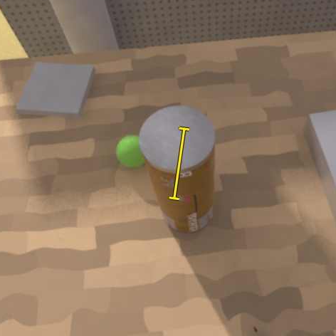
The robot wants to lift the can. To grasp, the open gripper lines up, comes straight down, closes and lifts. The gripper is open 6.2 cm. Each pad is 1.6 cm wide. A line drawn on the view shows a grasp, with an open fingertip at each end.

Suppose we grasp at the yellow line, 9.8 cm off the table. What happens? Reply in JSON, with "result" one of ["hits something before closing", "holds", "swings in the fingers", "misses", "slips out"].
{"result": "holds"}
